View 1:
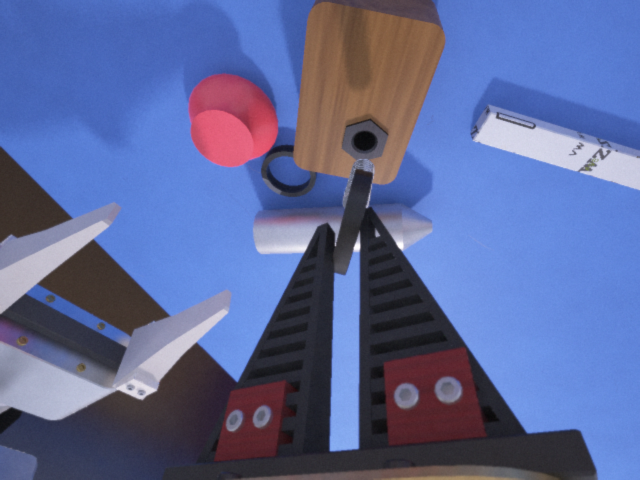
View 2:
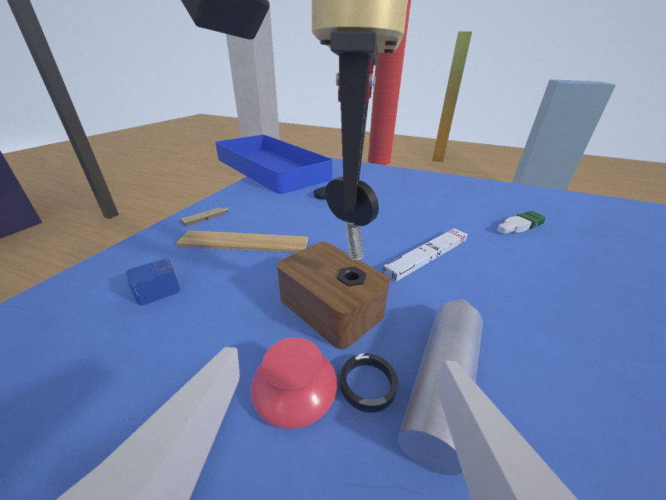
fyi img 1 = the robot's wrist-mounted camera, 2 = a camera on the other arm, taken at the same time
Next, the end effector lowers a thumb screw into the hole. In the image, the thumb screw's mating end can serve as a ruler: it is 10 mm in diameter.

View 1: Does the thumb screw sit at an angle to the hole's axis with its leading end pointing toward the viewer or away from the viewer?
Away
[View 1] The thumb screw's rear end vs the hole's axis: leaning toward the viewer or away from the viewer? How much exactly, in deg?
7° toward
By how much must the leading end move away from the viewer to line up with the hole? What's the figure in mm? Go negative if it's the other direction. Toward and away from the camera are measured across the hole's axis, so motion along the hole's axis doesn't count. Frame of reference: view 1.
-2.3
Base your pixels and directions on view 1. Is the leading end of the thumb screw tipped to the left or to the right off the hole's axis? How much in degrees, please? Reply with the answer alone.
4° right
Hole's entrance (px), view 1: [364, 142]
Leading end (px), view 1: [363, 168]
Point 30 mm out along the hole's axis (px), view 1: [361, 182]
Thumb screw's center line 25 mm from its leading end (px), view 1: [356, 199]
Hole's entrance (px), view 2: [351, 275]
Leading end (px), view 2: [356, 256]
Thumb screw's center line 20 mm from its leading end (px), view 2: [353, 230]
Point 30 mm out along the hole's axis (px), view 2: [354, 239]
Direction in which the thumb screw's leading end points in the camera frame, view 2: [0.13, 0.84, 0.53]
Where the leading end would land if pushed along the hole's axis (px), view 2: [354, 276]
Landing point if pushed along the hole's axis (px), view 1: [365, 146]
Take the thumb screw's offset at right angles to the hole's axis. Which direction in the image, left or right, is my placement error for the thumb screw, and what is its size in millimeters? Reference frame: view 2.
Right, 2.2 mm
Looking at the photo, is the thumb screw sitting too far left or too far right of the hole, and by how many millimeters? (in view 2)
Too far right, 2.2 mm
